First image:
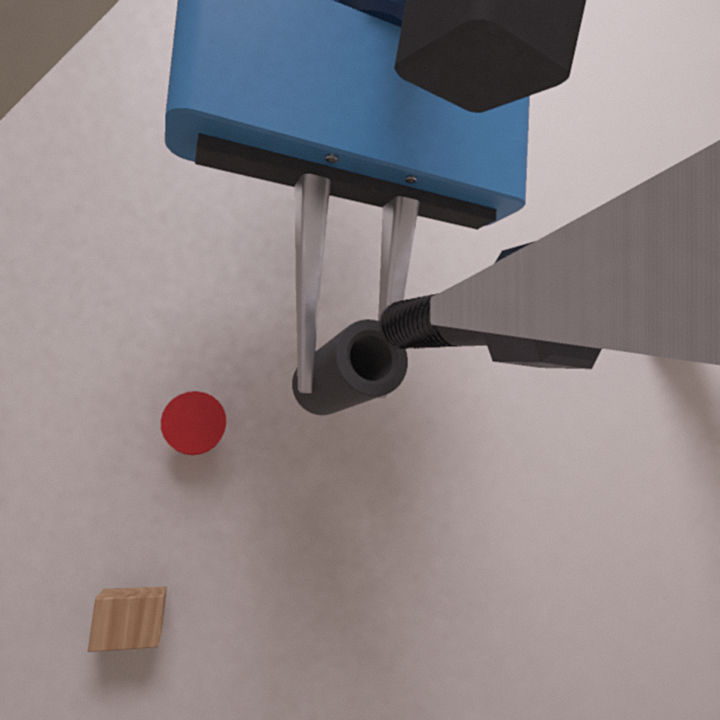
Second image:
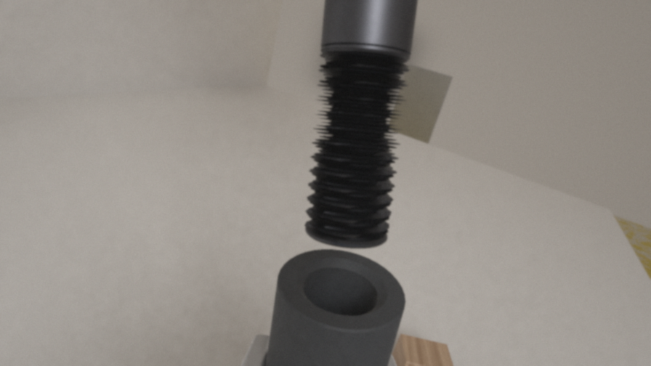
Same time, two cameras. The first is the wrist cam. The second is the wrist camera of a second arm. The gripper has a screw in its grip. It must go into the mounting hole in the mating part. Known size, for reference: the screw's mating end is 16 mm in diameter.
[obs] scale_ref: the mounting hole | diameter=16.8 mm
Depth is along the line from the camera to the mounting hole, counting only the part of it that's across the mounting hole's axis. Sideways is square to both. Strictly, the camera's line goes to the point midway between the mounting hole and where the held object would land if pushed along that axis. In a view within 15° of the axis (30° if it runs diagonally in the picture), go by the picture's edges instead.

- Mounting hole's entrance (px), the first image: [373, 357]
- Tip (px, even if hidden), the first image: [399, 325]
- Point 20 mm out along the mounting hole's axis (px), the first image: [398, 343]
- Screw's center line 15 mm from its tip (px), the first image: [424, 322]
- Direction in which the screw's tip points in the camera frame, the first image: [-0.43, 0.00, 0.90]
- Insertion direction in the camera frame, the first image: [-0.38, 0.22, 0.90]
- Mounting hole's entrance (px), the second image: [342, 283]
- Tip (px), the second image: [345, 235]
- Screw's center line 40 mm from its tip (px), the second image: [369, 9]
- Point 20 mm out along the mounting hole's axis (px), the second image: [359, 202]
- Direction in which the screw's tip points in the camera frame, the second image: [-0.09, 0.98, 0.17]
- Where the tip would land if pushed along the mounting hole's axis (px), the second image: [331, 304]
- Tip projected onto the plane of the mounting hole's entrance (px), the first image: [378, 337]

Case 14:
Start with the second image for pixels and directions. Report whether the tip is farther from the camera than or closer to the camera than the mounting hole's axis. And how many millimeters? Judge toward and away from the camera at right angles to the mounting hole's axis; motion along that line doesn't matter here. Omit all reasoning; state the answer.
Closer, 8 mm

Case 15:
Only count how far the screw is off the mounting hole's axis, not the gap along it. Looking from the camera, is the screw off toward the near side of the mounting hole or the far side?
Near side

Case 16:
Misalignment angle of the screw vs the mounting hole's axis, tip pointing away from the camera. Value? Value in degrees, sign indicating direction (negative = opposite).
-12

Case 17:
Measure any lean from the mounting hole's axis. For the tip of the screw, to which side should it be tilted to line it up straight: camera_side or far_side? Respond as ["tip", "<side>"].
["tip", "far_side"]

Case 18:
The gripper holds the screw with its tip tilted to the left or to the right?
The tip is tilted to the right.
